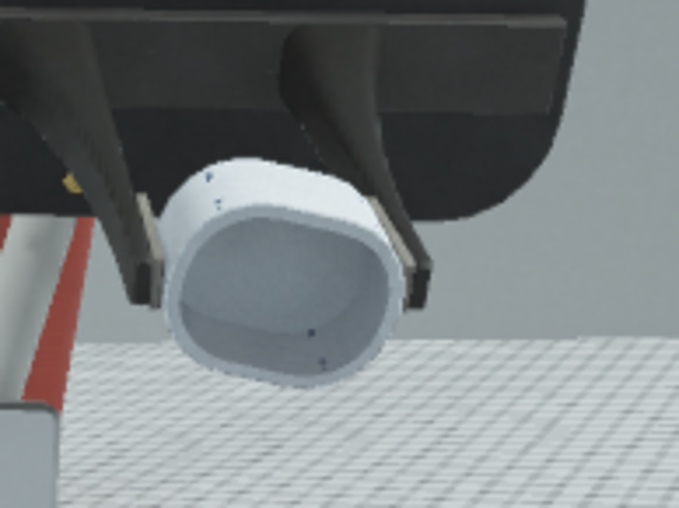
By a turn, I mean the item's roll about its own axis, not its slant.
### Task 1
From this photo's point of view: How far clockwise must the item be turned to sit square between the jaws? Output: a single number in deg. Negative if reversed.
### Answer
-12
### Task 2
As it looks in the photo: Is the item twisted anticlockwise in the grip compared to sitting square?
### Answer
No
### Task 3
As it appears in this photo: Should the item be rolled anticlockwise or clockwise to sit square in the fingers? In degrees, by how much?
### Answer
Anticlockwise, 12 deg
